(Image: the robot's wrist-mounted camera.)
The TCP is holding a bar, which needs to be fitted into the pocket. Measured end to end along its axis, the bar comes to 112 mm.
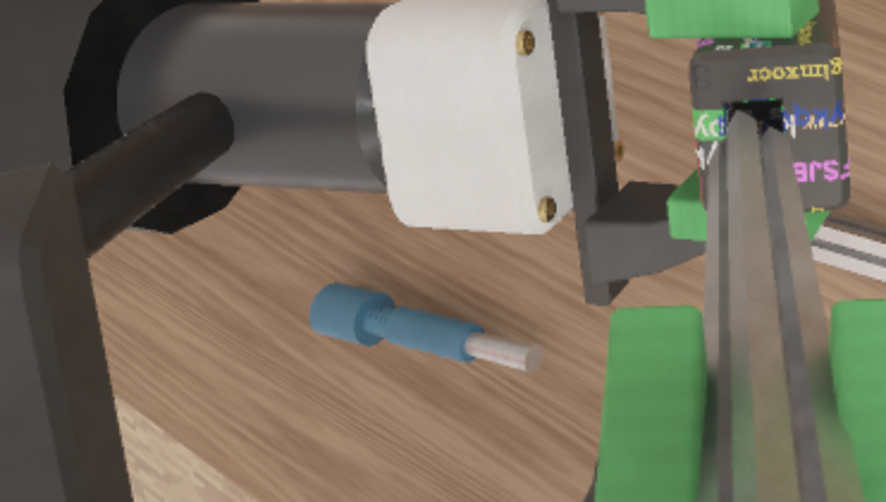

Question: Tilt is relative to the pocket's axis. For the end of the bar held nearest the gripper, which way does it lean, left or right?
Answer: right

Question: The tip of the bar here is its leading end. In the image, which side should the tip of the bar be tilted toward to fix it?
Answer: Right

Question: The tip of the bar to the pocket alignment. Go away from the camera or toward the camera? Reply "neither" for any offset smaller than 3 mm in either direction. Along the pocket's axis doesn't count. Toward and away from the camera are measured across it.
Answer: neither

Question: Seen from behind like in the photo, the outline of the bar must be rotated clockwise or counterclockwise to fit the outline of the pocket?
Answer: counterclockwise

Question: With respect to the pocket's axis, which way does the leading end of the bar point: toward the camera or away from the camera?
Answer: away

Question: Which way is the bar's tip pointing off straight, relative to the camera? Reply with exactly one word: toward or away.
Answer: away

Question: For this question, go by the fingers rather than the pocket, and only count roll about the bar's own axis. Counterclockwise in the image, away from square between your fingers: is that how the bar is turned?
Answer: No

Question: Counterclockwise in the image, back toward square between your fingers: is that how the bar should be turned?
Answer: Yes

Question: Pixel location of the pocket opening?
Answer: (754, 129)

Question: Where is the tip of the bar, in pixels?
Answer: (748, 147)

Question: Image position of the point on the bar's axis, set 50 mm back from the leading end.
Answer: (758, 265)

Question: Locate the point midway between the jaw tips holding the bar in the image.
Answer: (767, 346)

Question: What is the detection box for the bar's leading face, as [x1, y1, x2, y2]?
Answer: [709, 109, 788, 185]

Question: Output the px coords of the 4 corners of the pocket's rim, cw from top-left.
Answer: (722, 103), (781, 99), (786, 154), (728, 158)

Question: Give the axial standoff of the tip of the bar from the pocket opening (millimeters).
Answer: 10 mm

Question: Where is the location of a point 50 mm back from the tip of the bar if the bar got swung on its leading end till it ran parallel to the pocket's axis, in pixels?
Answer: (727, 289)

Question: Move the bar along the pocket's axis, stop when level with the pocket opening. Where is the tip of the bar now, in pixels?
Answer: (751, 128)

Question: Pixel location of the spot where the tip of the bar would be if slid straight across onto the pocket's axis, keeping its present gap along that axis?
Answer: (751, 148)

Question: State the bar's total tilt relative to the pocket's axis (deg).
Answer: 5.8°
